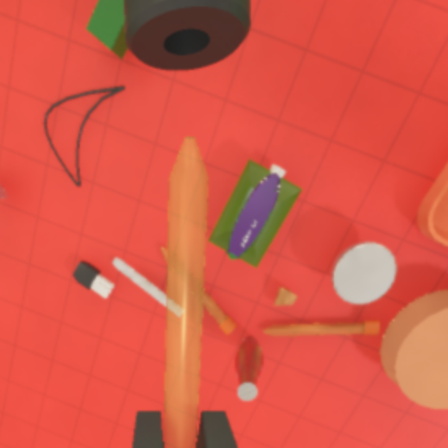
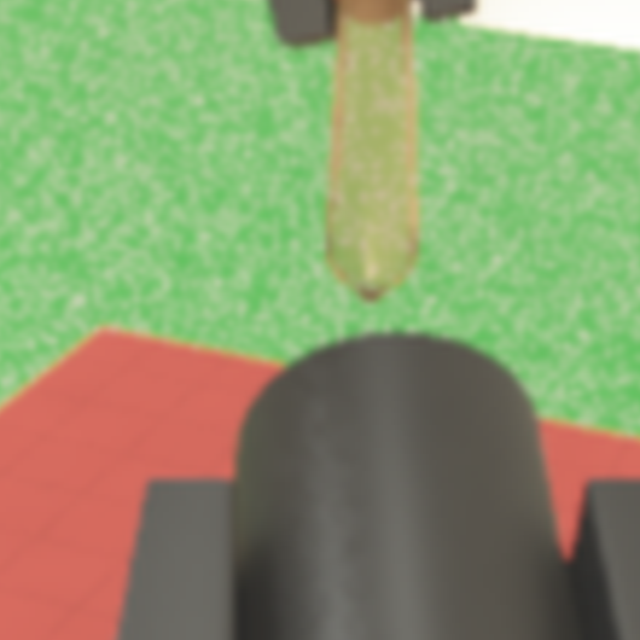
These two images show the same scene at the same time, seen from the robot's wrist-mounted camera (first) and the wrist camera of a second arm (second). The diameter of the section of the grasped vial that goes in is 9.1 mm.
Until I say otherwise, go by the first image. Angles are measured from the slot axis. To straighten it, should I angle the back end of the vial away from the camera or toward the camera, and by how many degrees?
Toward the camera, 6 degrees

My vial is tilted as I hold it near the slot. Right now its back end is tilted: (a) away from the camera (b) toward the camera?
a

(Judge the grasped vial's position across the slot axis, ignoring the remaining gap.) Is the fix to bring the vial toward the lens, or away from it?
Away from the lens, 2.5 mm.

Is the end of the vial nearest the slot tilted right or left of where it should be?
right

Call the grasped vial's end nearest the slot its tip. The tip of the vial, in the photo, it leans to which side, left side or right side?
right
